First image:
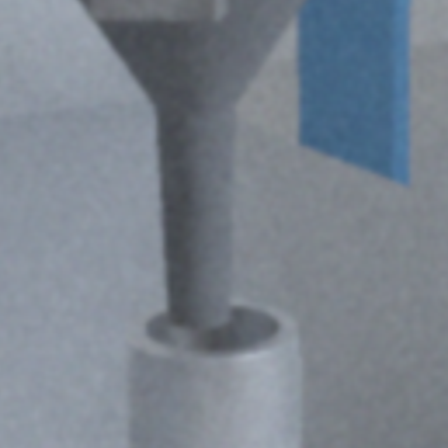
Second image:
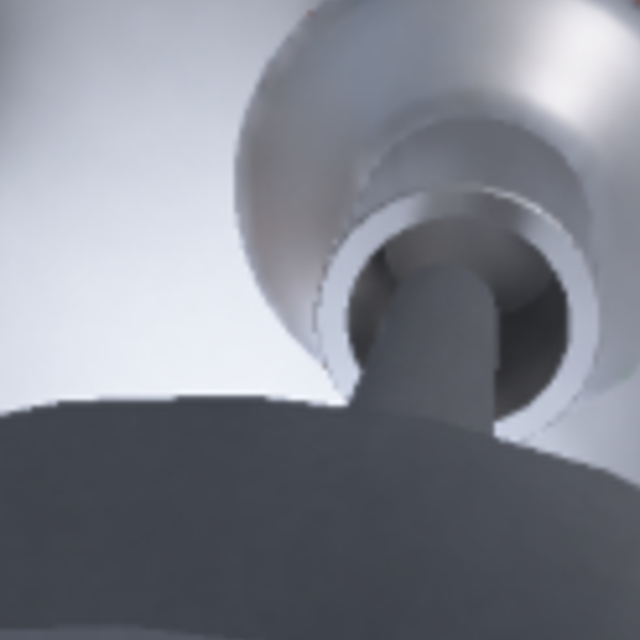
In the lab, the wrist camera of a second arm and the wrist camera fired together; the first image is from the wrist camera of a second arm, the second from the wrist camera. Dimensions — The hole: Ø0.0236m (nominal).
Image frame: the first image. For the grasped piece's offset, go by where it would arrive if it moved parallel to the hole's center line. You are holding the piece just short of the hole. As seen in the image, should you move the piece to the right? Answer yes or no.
Yes

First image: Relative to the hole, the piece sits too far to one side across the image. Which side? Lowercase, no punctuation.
left

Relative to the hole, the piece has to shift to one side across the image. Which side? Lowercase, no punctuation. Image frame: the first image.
right

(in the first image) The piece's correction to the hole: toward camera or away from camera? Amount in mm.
Away from camera, 1 mm.

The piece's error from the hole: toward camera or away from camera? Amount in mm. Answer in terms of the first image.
Toward camera, 1 mm.

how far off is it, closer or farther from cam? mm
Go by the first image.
closer, 1 mm
